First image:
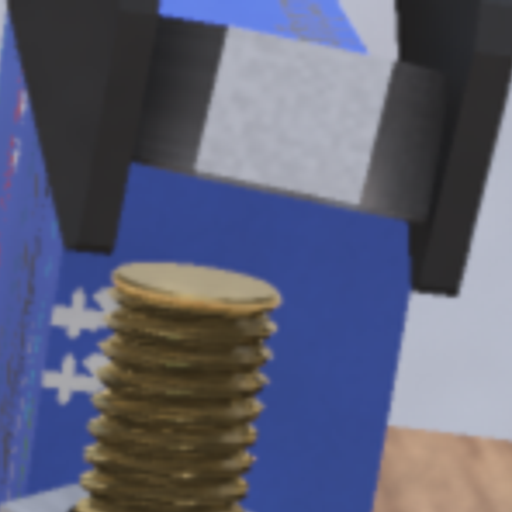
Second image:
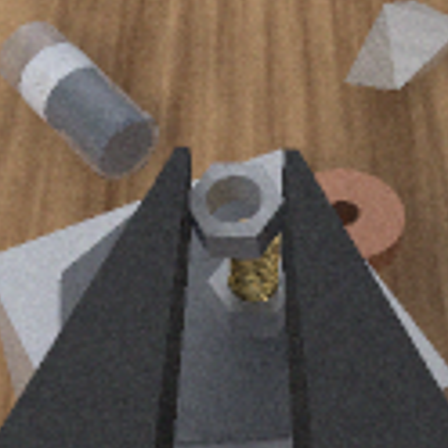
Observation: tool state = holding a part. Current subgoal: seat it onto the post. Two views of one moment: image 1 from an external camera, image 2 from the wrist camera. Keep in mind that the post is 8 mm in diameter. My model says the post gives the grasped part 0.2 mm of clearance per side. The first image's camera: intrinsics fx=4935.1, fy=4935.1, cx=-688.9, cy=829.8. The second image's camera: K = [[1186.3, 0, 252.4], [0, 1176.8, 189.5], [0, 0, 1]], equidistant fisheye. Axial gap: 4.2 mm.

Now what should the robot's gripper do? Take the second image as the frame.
Tilt the part's rear end 5° right and 9° away from the camera, pivoting on its bottom. Shift the part 2.7 mm right and 1.5 mm away from the camera. Then guide it straight on.

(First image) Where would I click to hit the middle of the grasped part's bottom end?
[269, 191]

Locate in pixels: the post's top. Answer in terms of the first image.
[196, 280]

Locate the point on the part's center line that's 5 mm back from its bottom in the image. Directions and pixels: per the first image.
[294, 83]

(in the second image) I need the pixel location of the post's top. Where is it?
[255, 234]

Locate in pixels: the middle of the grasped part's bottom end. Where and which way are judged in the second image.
[237, 223]

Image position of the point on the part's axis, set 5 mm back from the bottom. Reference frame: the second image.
[234, 205]

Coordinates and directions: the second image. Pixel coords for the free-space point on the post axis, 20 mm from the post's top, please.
[258, 143]

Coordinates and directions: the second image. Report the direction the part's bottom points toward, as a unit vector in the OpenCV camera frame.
[0.07, 0.56, 0.82]

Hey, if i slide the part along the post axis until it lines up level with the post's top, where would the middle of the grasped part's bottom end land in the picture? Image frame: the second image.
[237, 241]

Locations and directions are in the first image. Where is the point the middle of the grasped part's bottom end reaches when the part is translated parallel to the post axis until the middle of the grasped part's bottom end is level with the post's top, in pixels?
[254, 281]
